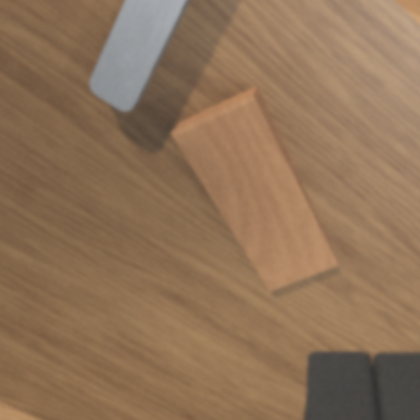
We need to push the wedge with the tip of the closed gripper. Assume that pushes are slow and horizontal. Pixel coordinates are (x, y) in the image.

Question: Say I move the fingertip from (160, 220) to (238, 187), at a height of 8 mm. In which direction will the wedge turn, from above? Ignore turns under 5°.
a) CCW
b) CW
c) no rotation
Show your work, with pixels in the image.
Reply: In the image, it goes mostly right.
The center of mass is at (252, 179).
The push's line passes through the center of mass.
Pushing right, through the center of mass, slides it with almost no turn.
Answer: c
